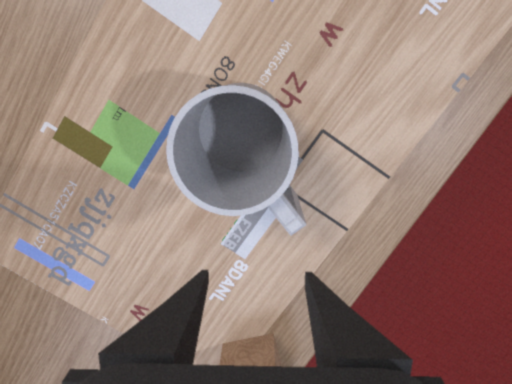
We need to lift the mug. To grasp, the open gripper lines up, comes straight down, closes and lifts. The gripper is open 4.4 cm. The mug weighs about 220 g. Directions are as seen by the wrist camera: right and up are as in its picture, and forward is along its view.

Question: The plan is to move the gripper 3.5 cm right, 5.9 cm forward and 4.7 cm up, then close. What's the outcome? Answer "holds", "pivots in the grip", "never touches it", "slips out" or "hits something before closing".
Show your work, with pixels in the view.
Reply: Open fingertips: (277, 177) and (350, 179)
Their height above the table: 8.2 cm
Way in: a finger hits the mug at (275, 191).
Answer: hits something before closing

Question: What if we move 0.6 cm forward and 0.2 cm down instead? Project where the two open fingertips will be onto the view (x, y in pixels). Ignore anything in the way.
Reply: (210, 278) and (303, 279)

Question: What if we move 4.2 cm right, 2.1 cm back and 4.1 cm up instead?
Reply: (306, 186) and (415, 188)

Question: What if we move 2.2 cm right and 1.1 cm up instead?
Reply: (256, 252) and (352, 254)

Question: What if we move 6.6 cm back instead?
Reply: (182, 323) and (331, 326)
